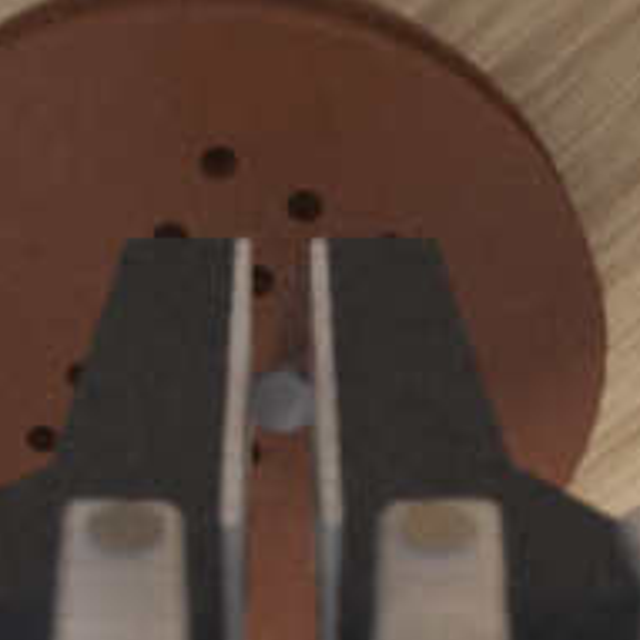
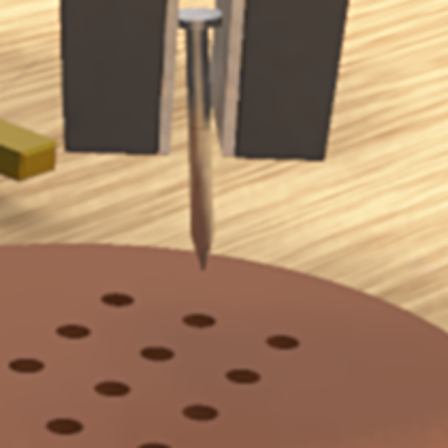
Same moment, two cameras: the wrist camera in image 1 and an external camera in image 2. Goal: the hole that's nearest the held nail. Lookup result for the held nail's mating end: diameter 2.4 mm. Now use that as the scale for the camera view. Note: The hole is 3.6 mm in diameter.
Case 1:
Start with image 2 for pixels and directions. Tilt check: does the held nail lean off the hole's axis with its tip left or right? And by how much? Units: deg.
right, 5°
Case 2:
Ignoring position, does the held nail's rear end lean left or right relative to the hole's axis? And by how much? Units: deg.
left, 5°
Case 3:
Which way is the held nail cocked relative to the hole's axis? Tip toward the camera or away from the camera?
toward
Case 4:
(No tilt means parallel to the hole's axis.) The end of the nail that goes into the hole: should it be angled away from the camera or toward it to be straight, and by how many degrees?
Away from the camera, 4°
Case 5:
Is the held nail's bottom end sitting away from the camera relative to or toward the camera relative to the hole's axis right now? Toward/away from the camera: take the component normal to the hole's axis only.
toward
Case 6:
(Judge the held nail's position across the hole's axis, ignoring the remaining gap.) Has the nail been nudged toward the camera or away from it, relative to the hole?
Toward it
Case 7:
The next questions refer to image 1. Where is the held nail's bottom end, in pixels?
(304, 262)
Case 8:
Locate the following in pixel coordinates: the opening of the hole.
(305, 206)
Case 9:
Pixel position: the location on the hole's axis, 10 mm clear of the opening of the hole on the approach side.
(306, 256)
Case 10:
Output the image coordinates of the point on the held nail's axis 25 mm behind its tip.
(283, 392)
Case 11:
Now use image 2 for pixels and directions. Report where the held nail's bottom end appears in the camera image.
(203, 270)
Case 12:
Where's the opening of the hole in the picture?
(199, 320)
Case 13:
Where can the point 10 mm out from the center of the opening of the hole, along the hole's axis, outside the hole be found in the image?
(205, 231)
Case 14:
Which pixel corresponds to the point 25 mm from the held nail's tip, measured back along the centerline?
(196, 29)
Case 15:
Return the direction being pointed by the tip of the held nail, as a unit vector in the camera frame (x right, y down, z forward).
[0.01, 0.95, 0.32]
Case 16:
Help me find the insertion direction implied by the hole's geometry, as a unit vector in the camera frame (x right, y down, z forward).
[-0.08, 0.92, 0.39]
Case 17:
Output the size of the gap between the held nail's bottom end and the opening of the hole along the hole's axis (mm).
6.8 mm
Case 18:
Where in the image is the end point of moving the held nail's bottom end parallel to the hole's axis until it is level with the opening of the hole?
(199, 330)
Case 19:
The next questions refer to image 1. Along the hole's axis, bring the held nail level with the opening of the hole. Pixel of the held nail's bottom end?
(303, 228)
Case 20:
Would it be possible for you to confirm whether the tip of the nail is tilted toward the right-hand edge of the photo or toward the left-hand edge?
It is tilted toward the right-hand edge.
